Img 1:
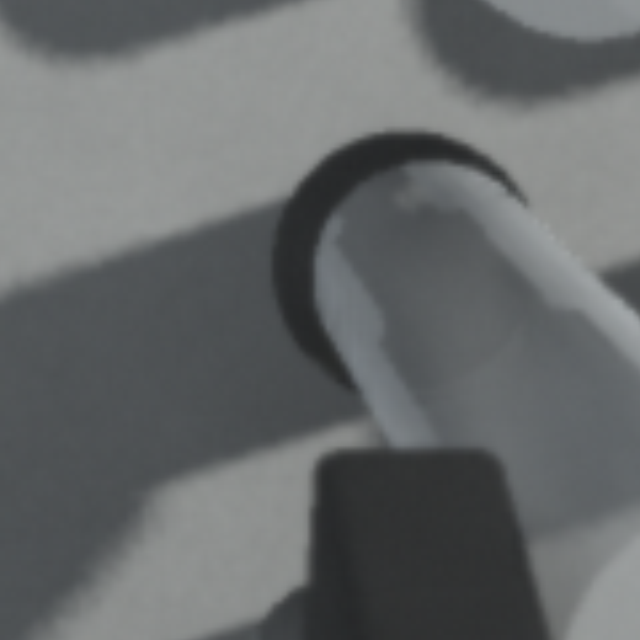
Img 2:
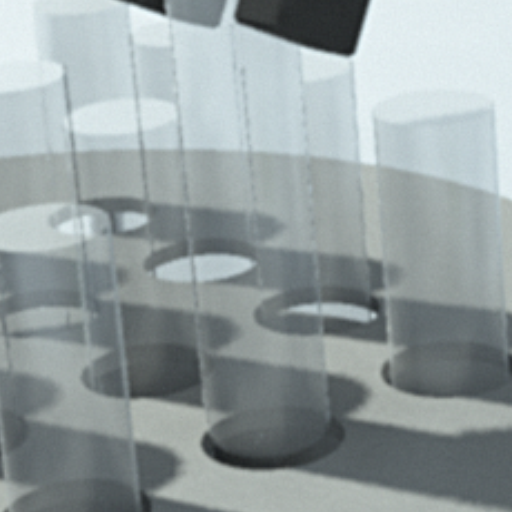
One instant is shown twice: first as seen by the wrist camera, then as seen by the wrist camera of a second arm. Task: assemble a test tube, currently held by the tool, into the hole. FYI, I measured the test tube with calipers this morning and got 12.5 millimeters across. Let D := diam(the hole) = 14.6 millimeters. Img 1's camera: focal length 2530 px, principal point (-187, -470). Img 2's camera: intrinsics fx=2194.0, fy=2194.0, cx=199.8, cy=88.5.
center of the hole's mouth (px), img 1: (408, 267)
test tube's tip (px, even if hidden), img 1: (428, 274)
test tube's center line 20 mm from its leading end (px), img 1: (515, 388)
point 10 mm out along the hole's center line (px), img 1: (447, 318)
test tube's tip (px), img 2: (268, 432)
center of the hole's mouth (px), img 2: (272, 437)
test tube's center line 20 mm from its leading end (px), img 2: (252, 247)
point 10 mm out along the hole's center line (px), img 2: (264, 346)
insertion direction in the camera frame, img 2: [0.09, 0.96, 0.28]
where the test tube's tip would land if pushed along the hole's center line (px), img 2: (268, 433)
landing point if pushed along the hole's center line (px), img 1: (427, 274)
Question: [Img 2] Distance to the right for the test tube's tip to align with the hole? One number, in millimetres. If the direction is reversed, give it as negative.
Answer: +0.4
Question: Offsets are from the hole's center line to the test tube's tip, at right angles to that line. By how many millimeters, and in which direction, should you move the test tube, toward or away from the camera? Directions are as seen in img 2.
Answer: 1.0 mm toward the camera
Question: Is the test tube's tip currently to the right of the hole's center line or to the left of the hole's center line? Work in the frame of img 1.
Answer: right
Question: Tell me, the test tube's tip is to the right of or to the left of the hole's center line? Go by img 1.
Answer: right
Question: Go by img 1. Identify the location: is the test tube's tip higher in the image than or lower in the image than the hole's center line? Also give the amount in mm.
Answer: 0.4 mm lower
